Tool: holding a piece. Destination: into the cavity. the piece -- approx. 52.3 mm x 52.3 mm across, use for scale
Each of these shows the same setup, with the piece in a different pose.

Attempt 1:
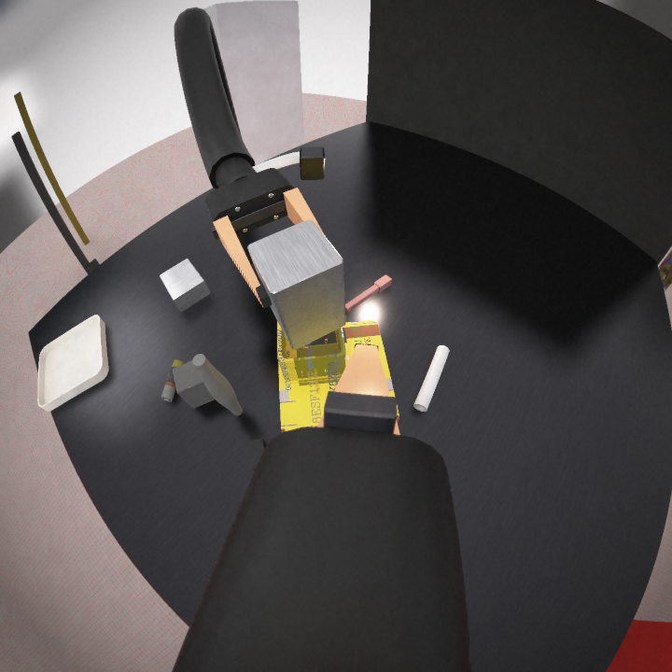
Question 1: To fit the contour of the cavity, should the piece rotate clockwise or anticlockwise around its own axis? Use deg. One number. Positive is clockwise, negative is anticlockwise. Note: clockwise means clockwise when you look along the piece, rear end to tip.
21
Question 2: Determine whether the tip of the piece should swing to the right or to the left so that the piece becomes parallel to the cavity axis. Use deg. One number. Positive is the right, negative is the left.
-4
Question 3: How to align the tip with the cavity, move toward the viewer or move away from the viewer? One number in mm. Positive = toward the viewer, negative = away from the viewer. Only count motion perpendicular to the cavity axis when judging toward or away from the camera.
-3.0
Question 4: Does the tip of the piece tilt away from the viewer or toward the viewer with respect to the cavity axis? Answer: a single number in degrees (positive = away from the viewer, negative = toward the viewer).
5
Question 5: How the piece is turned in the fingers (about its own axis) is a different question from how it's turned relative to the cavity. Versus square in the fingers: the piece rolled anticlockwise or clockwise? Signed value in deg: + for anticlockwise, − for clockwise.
0
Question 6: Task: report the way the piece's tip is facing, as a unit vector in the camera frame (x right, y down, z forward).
[0.05, 0.48, 0.88]

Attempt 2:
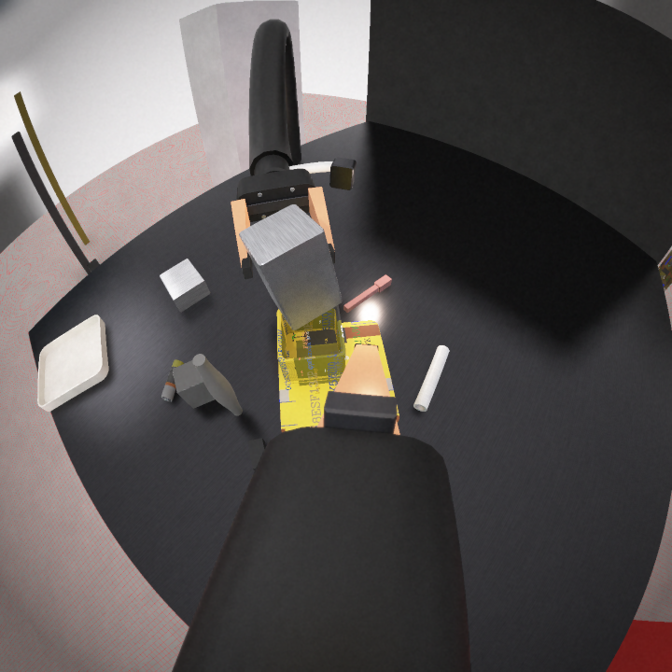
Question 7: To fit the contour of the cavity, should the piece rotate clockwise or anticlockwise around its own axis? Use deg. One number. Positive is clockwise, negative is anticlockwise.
24
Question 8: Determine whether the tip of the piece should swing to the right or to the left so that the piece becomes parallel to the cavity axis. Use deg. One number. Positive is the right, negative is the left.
-10
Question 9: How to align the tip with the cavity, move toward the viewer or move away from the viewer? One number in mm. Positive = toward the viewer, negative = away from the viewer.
15.8
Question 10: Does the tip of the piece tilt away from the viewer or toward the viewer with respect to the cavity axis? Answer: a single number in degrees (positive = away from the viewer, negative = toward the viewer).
0
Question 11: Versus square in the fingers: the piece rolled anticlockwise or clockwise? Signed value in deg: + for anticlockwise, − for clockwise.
18
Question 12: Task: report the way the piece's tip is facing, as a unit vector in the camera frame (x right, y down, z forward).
[0.18, 0.53, 0.83]

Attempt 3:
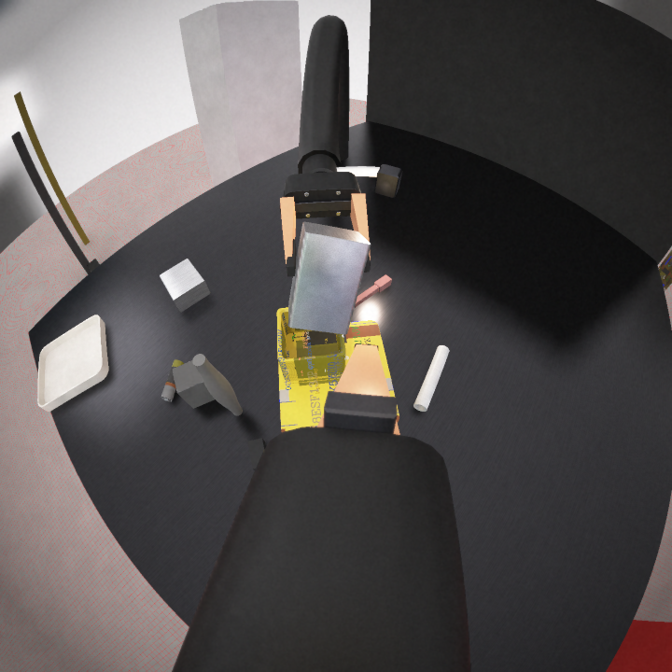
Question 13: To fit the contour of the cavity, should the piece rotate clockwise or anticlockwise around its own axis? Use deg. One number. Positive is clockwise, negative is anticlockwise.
-2
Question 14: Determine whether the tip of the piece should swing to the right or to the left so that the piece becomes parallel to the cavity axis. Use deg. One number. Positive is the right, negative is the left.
15
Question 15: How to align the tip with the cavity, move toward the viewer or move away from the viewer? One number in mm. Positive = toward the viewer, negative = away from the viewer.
0.1
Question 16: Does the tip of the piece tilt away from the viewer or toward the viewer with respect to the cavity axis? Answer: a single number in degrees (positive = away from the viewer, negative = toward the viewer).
-25
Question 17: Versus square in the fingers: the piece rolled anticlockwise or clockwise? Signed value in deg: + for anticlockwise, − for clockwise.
3
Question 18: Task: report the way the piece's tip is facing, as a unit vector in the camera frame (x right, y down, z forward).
[-0.21, 0.85, 0.48]

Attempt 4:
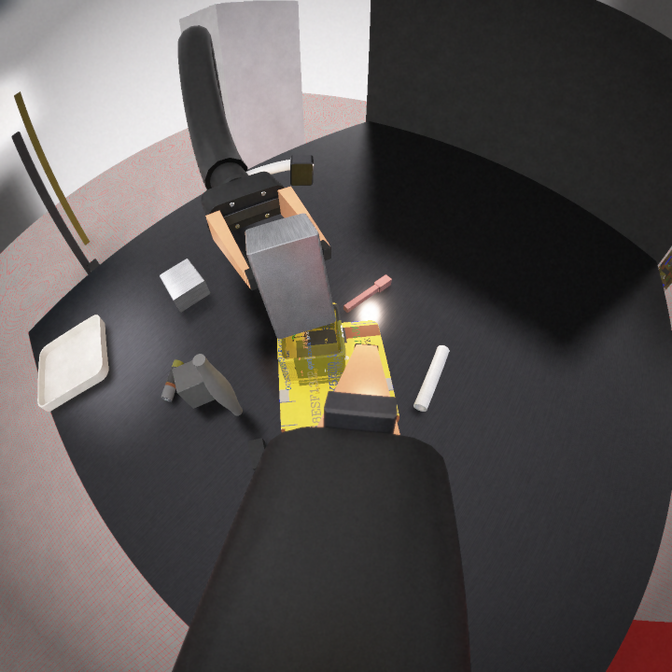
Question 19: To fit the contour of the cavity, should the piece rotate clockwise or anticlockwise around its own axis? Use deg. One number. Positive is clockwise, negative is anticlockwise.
10
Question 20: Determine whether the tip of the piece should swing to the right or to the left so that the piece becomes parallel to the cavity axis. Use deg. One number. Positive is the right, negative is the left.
-6
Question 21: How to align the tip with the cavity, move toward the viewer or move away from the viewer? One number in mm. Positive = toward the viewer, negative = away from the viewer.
-0.1
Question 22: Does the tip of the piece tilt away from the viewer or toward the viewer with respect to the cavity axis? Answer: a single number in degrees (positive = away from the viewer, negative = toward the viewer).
-14
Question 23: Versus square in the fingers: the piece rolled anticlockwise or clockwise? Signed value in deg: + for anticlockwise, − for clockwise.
-13
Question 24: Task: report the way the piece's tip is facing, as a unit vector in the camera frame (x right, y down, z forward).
[0.15, 0.72, 0.68]

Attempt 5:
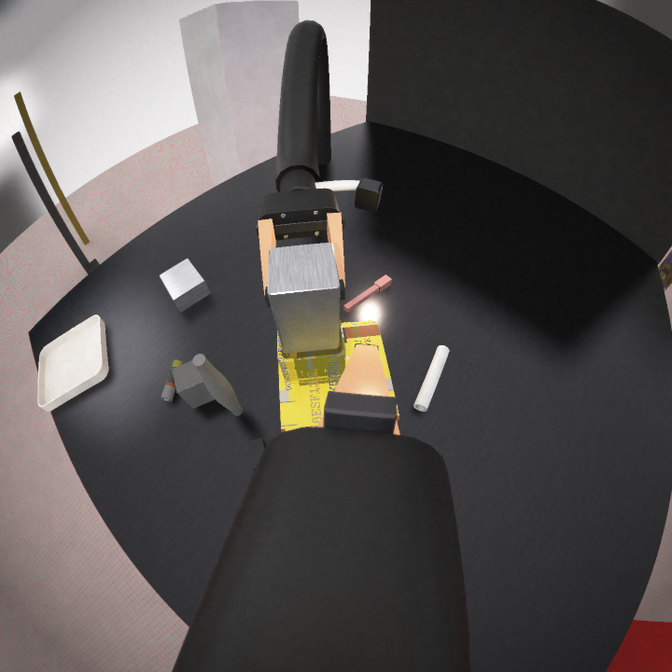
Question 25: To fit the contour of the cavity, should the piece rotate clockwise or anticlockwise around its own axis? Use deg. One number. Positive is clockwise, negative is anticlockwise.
0
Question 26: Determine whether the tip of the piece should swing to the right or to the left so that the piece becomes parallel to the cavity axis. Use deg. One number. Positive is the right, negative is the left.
0
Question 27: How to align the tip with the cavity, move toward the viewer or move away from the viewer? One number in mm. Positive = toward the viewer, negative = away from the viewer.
0.0
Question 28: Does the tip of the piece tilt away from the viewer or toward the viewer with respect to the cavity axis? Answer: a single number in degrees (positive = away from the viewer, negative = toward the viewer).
0
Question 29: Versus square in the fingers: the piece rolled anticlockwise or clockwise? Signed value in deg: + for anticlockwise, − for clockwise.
0
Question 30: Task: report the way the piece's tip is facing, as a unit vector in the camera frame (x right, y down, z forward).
[0.00, 0.56, 0.83]

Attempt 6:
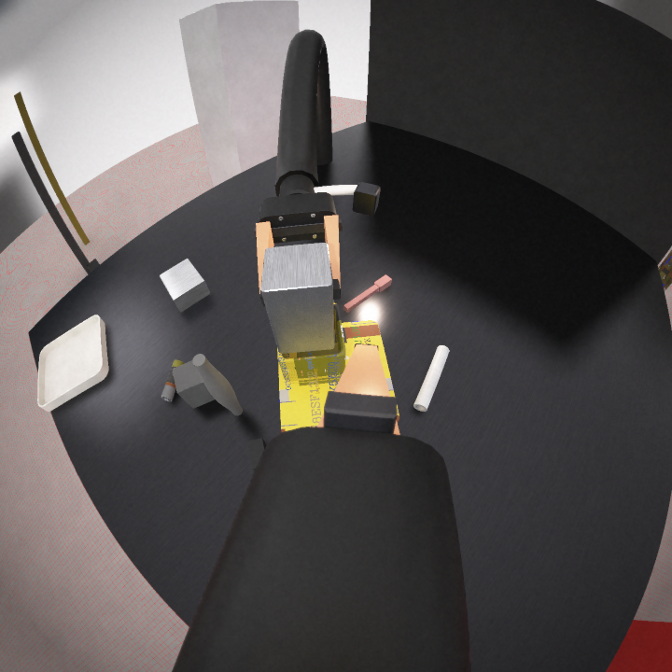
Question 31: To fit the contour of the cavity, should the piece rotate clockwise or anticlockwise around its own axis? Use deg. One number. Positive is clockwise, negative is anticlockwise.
-1
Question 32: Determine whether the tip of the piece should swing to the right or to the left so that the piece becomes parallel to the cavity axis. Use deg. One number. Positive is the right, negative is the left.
0
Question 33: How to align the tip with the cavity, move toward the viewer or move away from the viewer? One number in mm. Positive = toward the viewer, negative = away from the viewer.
-0.2
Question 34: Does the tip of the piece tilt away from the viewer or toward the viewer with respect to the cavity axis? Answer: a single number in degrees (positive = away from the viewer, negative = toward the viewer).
-2
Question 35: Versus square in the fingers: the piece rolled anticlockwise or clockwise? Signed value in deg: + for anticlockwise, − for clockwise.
-1
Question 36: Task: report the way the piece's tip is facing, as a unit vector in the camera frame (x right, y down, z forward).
[0.02, 0.59, 0.80]

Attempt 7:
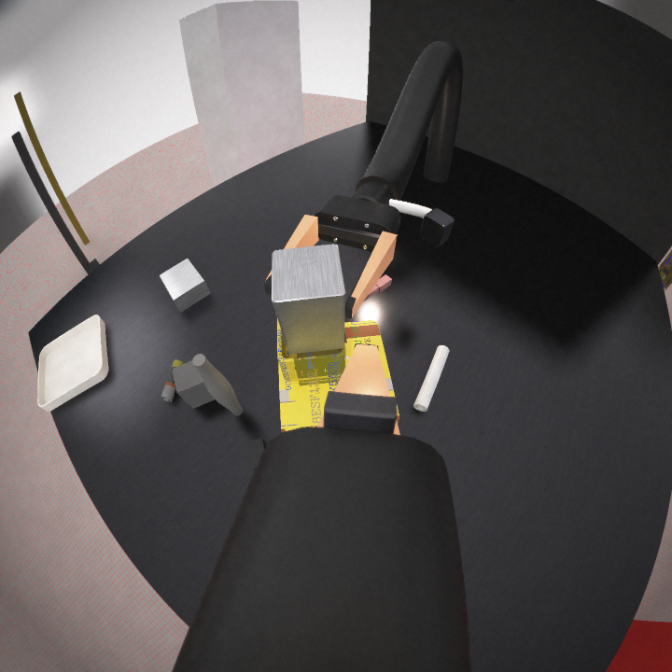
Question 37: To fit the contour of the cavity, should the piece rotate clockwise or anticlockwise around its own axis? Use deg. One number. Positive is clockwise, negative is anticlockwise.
0
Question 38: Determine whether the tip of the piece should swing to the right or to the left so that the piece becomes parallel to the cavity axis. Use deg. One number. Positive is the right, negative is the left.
-1
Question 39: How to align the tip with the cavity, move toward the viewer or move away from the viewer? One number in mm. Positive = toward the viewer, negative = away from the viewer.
-0.7
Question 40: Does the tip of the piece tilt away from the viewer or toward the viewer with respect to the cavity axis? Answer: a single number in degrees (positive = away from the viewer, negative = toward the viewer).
4
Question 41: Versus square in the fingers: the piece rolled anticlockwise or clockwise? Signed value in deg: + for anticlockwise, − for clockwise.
29
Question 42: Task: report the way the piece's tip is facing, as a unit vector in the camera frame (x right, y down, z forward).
[0.01, 0.50, 0.87]
